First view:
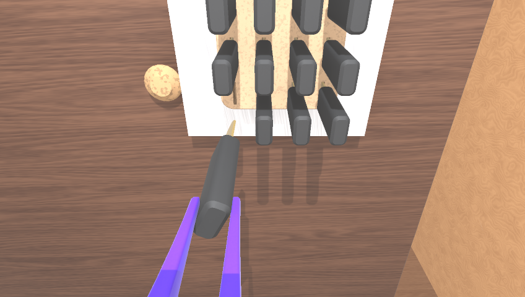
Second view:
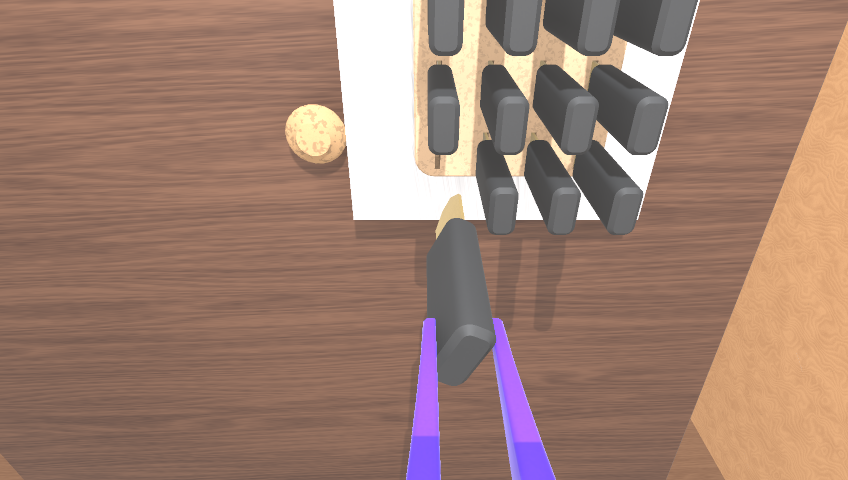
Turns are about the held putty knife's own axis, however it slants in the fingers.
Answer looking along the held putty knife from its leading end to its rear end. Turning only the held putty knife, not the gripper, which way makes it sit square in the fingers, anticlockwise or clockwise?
Clockwise
